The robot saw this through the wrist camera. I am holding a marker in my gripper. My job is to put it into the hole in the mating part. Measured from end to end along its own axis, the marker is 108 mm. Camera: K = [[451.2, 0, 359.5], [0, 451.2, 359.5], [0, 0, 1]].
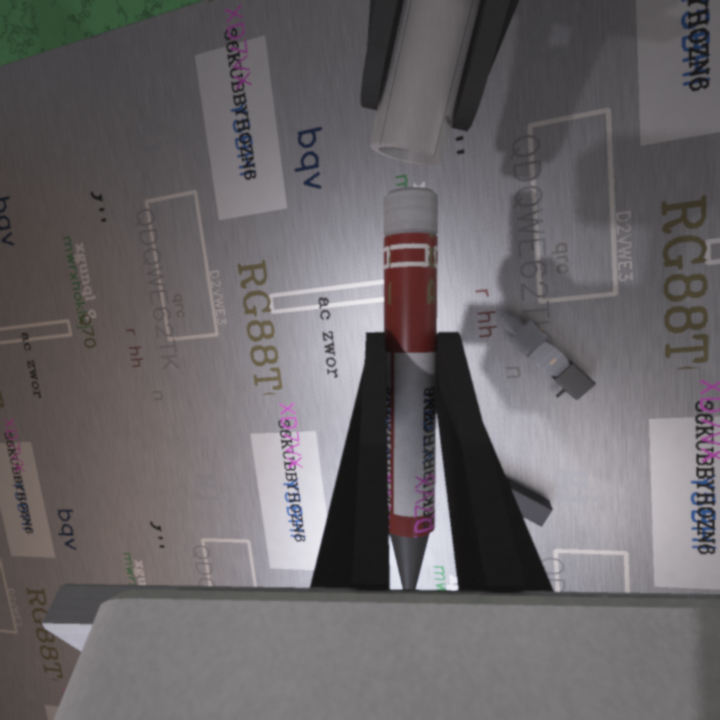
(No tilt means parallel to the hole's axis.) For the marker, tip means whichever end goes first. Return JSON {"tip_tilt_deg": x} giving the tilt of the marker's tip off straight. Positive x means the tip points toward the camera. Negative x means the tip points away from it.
{"tip_tilt_deg": -10}
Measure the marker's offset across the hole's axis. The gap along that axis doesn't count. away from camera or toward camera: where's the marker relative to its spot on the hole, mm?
toward camera, 6.4 mm
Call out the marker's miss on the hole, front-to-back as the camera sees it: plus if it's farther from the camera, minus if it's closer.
-6.4 mm
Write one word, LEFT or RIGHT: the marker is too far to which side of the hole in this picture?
RIGHT
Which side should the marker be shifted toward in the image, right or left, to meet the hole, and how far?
Left, 3.4 mm
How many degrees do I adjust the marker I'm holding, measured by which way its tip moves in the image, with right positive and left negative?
13°
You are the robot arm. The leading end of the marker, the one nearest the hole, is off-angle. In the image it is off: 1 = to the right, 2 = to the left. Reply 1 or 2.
2
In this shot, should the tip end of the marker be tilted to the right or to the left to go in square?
It should be tilted to the right.
